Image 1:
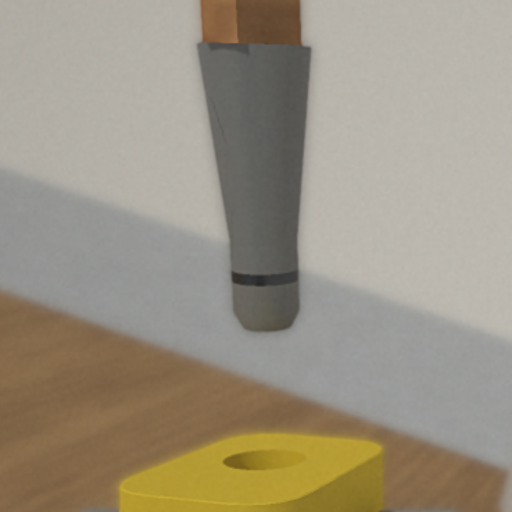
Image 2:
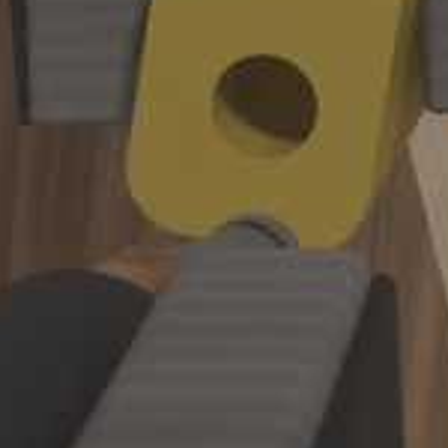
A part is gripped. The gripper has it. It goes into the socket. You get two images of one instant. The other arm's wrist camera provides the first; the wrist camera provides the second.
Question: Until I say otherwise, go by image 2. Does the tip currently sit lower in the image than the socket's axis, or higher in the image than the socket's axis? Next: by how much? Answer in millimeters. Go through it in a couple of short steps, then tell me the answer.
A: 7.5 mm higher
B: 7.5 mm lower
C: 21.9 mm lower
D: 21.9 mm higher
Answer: Tip at (260, 258), socket at (264, 106)
Gap along the axis ≈ 12.2 mm
Pushed straight in, it lands at (296, 205)
Its miss has a component of 98.6 px toward the bottom of the picture
Scale that way ≈ 13.21 px/mm
Offset = 98.6 / 13.21 = 7.5 mm
=> B
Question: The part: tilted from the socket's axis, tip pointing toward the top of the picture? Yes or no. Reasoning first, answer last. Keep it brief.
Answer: Tip at (260, 258)
30 mm back along its center line: (133, 365)
If it were straight, that would be at (143, 432)
The difference has a component of 64.9 px toward the top of the picture
At about 17.35 px/mm, that's 64.9 / 17.35 = 3.7 mm
Its tail end leans asin(3.7 / 30) = 7° that way, so its tip points toward the bottom of the picture
=> no
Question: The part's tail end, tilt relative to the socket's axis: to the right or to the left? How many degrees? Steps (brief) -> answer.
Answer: Tip at (260, 258)
30 mm back along its center line: (133, 365)
If it were straight, that would be at (143, 432)
The difference has a component of 8.7 px to the left
At about 17.85 px/mm, that's 8.7 / 17.85 = 0.5 mm
Its tail end leans asin(0.5 / 30) = 1° that way, so its tip points to the right
=> left, 1 degree
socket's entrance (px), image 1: (264, 459)
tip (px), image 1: (267, 326)
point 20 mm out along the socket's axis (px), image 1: (261, 257)
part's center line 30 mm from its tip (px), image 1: (254, 28)
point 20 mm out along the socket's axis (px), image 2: (198, 185)
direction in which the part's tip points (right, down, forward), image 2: [0.07, 0.00, 1.00]
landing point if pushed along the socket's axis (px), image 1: (269, 440)
